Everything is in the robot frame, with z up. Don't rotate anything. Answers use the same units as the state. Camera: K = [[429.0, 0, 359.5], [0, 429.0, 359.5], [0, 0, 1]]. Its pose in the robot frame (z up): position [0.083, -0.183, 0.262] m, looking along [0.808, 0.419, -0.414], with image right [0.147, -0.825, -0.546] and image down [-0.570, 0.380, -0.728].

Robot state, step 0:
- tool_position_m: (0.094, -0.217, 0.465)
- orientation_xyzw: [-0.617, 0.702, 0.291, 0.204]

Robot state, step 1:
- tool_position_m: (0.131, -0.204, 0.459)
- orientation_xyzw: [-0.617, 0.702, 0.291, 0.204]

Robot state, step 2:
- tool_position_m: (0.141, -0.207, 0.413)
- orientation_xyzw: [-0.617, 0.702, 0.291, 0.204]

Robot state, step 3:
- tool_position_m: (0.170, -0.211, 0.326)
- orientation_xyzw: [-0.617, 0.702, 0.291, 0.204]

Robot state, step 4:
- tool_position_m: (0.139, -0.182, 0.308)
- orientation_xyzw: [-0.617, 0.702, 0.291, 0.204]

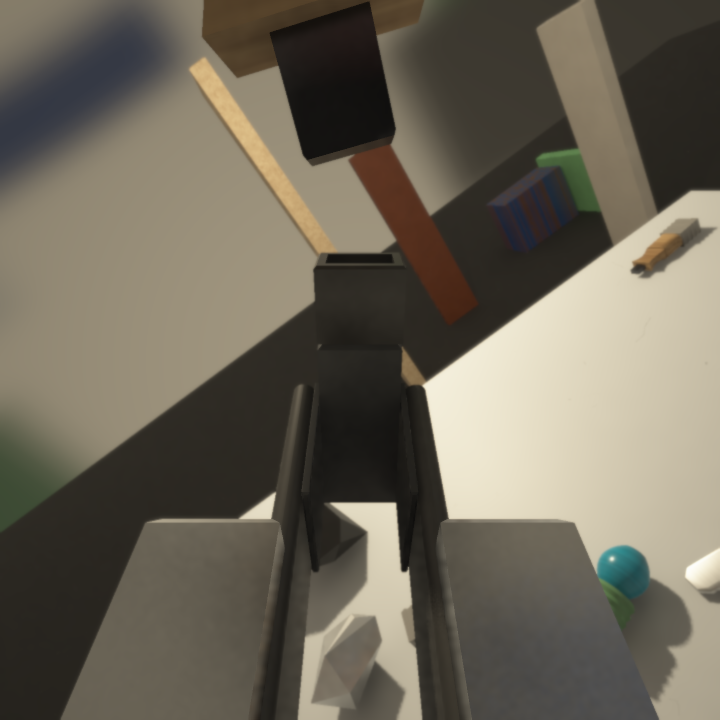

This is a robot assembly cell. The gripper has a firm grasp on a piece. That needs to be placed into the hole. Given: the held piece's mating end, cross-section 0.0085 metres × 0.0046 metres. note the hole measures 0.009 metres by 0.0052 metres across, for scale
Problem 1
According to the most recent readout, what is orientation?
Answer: [-0.617, 0.702, 0.291, 0.204]
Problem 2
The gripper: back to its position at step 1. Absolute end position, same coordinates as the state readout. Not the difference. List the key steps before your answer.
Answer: Now at (0.139, -0.182, 0.308)
Move by (-0.008, -0.022, 0.151)
x: 0.139 - 0.008 = 0.131
y: -0.182 - 0.022 = -0.204
z: 0.308 + 0.151 = 0.459
Answer: (0.131, -0.204, 0.459)
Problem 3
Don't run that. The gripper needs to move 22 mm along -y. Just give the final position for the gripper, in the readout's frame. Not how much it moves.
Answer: (0.139, -0.204, 0.308)
